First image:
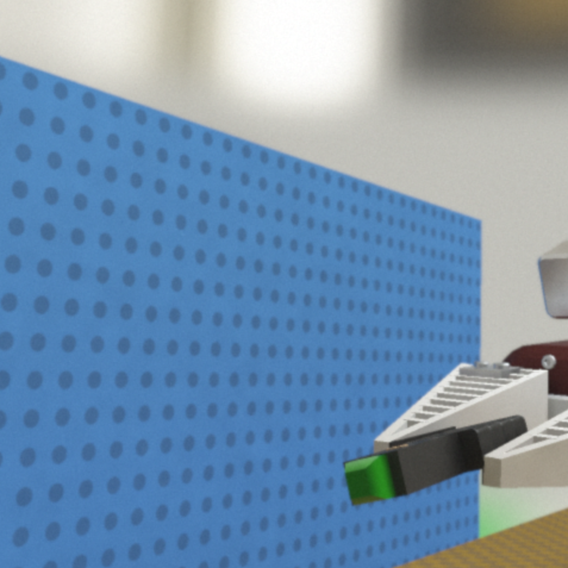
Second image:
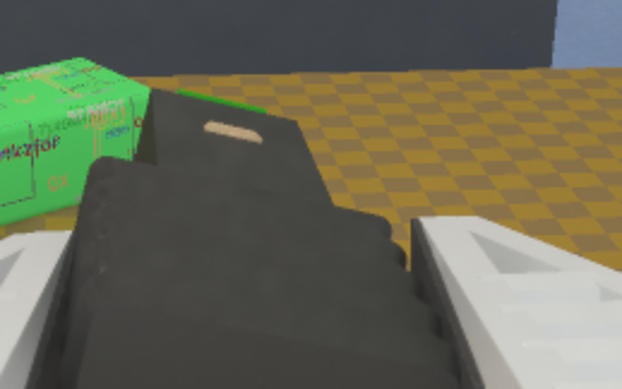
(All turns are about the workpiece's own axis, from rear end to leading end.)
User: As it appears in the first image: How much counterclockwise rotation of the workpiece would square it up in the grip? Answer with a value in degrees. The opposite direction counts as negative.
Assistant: -17
